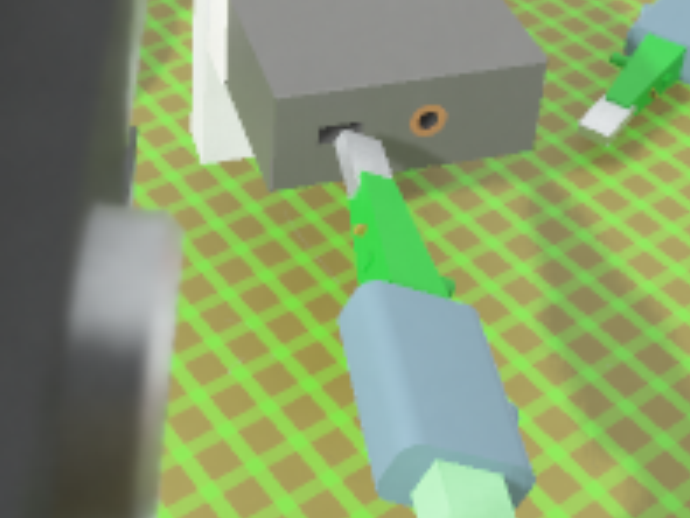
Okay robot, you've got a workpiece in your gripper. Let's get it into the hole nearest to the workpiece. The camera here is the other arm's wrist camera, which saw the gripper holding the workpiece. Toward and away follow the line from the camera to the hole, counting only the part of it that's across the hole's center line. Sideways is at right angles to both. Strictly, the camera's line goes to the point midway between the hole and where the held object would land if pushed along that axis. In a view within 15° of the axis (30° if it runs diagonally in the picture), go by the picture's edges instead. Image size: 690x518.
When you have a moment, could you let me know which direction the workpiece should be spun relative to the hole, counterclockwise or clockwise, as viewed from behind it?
Counterclockwise

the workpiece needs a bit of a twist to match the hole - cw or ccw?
ccw

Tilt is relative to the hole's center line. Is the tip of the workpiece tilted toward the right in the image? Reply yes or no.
yes

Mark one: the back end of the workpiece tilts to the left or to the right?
left

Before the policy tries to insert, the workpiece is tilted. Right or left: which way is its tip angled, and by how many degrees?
Right, 7.3 degrees

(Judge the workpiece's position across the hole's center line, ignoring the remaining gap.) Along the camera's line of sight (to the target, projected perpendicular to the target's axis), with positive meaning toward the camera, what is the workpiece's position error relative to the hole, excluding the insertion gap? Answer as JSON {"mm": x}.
{"mm": 3}

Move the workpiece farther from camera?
Yes

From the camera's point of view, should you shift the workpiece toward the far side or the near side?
The far side

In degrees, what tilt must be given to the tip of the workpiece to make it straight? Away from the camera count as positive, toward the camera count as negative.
-3.5°

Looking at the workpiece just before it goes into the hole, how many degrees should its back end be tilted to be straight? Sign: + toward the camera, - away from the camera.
-3.5°

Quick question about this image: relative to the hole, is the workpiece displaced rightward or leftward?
It's displaced rightward.

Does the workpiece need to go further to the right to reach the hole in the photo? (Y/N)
N

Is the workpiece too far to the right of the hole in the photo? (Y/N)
Y
